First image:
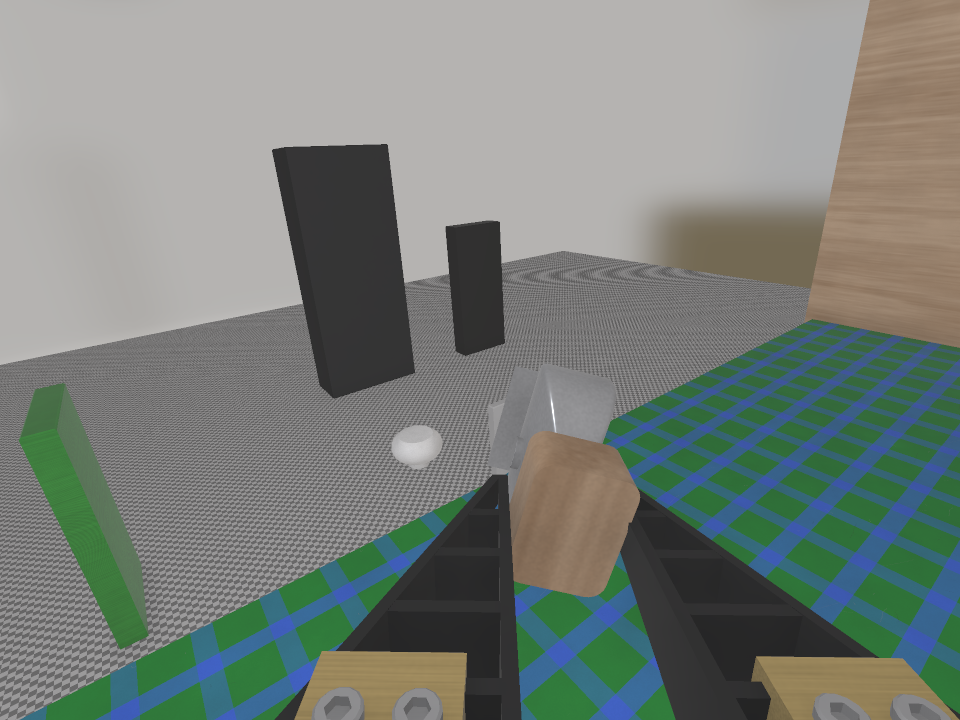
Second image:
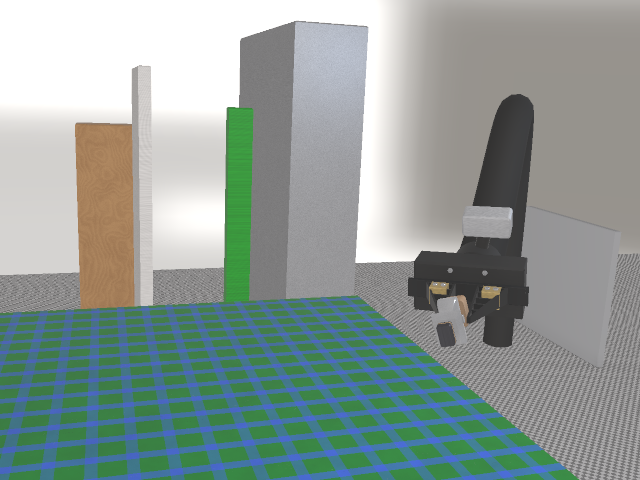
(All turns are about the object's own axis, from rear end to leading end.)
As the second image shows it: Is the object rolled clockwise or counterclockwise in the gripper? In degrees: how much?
Counterclockwise, 14 degrees
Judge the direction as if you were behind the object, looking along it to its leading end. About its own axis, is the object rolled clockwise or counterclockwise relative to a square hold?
Clockwise
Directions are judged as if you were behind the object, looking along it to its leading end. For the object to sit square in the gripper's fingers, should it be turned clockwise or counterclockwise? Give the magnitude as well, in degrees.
Counterclockwise, 14 degrees
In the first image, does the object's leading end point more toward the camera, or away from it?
Away
